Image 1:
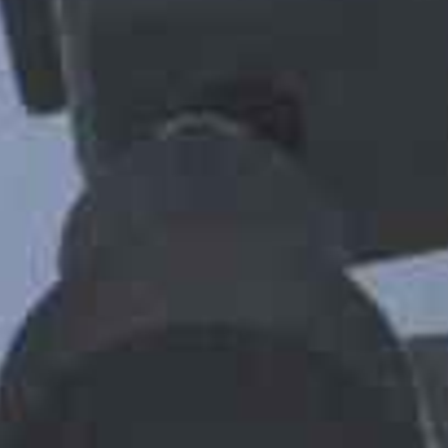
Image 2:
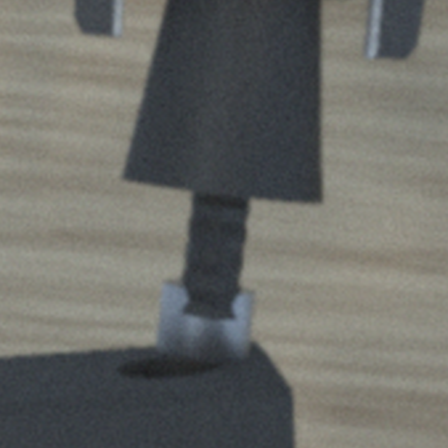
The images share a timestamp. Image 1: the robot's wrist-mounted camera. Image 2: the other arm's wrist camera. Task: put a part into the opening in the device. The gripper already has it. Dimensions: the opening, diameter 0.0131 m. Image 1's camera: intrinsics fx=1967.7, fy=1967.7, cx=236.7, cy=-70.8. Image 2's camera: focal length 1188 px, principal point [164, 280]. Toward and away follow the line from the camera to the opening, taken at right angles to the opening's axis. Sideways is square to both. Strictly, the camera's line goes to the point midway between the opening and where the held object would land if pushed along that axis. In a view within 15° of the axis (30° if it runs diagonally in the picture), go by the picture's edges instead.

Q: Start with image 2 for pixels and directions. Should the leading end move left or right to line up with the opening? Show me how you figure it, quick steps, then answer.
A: Leading end at [201, 352], opening at [169, 366]
Gap along the axis ≈ 1.1 mm
Pushed straight in, it lands at [202, 361]
Its miss has a component of 32.9 px right
Scale that way ≈ 7.86 px/mm
Offset = 32.9 / 7.86 = 4.2 mm
Answer: Left
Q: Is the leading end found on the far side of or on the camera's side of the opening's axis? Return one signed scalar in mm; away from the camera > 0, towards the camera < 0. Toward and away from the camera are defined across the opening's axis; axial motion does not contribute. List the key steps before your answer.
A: Image 2: leading end at [201, 352], opening at [169, 366]
Image 1: leading end at [202, 169], opening at [241, 143]
Let g be the gap along the axis, d the offset away from image 2's camera, and s the offset to the right in image 2
s ≈ 4.2 mm
In image 2 it looks 1.4 mm out along the axis: 0.98 g + 0.2 d = 1.4
In image 1 it looks 0.4 mm out along the axis: 0.42 g + 0.83 d - 0.36 s = 0.4
Solving: g = 1.1 mm, d = 1.8 mm
Answer: +1.8
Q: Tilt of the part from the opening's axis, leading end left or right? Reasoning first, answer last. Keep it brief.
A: Leading end at [201, 352]
30 mm back along its center line: [230, 116]
If it were straight, that would be at [187, 115]
The difference has a component of 43.0 px right
At about 8.03 px/mm, that's 43.0 / 8.03 = 5.4 mm
Its back end leans asin(5.4 / 30) = 10° that way, so its leading end points left
Answer: Left
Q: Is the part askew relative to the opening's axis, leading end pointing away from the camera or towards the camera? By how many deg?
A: 0 degrees
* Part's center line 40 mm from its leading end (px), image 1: [205, 374]
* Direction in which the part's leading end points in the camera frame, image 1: [-0.02, -0.28, 0.96]
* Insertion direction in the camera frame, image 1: [-0.20, -0.26, 0.94]
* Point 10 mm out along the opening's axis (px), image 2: [164, 287]
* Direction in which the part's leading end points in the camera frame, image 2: [-0.12, 0.99, 0.12]
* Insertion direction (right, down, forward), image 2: [0.06, 0.99, 0.13]
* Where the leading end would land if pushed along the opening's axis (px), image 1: [200, 165]
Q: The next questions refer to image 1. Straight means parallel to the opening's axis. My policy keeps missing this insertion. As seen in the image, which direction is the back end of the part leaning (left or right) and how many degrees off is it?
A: Left, 10 degrees
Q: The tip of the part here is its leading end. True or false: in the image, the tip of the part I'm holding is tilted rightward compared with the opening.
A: True
